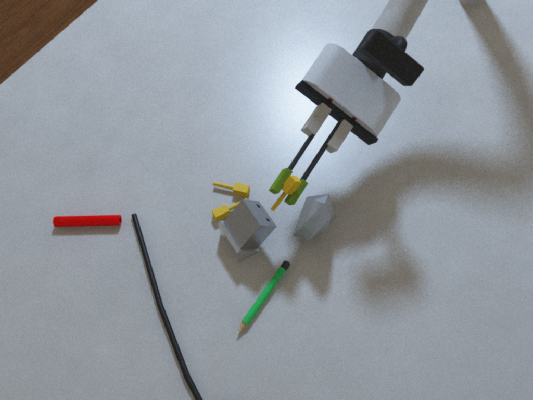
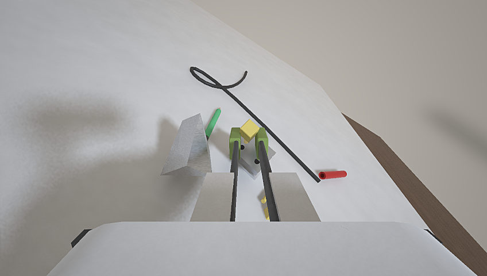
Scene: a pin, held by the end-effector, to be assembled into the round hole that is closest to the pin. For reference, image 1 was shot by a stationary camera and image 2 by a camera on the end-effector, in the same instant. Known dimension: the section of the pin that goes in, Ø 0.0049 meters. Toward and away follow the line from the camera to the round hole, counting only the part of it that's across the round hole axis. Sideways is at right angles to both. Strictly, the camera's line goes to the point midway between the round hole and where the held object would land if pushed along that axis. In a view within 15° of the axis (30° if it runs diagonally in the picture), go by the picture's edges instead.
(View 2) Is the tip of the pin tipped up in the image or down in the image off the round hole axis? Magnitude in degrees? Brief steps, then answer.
Tip at (246, 141)
30 mm back along its center line: (248, 133)
If it were straight, that would be at (246, 132)
The difference has a component of 0.7 px down in the image
At about 1.14 px/mm, that's 0.7 / 1.14 = 0.6 mm
Its rear end leans asin(0.6 / 30) = 1° that way, so its tip points up in the image
Answer: Up, 1°
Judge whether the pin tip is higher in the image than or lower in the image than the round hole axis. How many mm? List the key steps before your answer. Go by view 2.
Tip at (246, 141), round hole at (241, 147)
Gap along the axis ≈ 14.8 mm
Pushed straight in, it lands at (245, 144)
Its miss has a component of 2.6 px up in the image
Scale that way ≈ 0.91 px/mm
Offset = 2.6 / 0.91 = 2.9 mm
Answer: Higher, 2.9 mm
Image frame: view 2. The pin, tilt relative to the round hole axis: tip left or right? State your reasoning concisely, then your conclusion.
Tip at (246, 141)
30 mm back along its center line: (248, 133)
If it were straight, that would be at (246, 132)
The difference has a component of 1.8 px right
At about 1.19 px/mm, that's 1.8 / 1.19 = 1.5 mm
Its rear end leans asin(1.5 / 30) = 3° that way, so its tip points left
Answer: Left
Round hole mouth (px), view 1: (267, 219)
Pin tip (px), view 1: (272, 209)
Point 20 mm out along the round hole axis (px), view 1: (278, 207)
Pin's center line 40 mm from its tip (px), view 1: (293, 182)
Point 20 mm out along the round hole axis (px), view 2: (241, 142)
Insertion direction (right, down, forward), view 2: [0.00, 0.28, 0.96]
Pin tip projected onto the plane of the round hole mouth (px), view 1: (264, 218)
